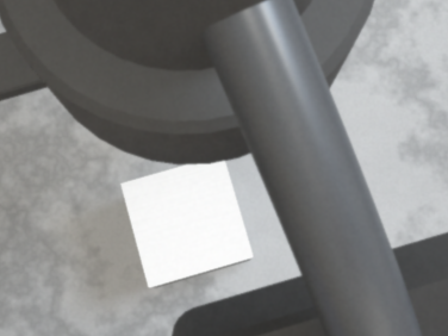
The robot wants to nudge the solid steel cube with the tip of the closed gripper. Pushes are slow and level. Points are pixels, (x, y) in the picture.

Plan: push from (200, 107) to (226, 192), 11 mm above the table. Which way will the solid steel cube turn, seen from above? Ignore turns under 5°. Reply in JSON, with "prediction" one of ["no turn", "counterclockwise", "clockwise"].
{"prediction": "clockwise"}
